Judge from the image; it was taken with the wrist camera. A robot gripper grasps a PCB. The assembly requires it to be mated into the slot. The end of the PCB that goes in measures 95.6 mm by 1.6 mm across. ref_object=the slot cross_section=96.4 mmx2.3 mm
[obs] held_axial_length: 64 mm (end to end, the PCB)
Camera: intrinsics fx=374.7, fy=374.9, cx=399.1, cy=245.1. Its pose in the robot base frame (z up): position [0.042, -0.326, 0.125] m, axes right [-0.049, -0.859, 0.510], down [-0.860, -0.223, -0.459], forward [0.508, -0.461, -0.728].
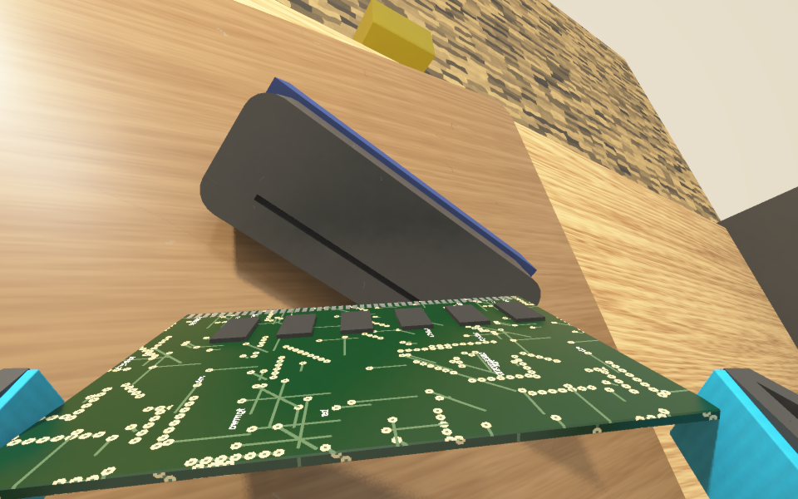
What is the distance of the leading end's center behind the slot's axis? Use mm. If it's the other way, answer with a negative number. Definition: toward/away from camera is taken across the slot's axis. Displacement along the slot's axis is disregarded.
-1
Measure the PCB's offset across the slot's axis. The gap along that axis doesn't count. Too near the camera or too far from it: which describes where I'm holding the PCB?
Too near the camera.
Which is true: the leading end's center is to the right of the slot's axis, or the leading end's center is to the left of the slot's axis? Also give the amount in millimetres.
3 mm left
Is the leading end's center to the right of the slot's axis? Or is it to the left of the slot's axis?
Left
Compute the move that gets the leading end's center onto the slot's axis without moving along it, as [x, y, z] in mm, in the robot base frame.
[-0.7, -2.6, 0.7]
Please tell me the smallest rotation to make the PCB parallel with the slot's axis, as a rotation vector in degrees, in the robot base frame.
[-4, -12, 2]
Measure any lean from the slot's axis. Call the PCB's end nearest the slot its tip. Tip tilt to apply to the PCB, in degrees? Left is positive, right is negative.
-4°
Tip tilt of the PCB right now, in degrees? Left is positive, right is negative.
+4°
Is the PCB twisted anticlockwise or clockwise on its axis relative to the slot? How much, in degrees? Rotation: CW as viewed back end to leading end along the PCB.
36° anticlockwise
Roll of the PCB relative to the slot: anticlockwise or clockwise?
Anticlockwise
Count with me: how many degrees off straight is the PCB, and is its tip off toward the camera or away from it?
12 degrees, away from the camera.
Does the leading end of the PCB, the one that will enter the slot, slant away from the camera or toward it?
away
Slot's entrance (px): (373, 273)
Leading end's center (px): (362, 307)
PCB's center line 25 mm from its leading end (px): (367, 337)
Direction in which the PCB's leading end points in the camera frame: [-0.14, -0.12, 0.98]
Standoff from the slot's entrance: 27 mm
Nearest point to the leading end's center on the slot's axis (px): (371, 309)
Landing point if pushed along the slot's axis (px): (366, 271)
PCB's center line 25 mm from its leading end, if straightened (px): (356, 358)
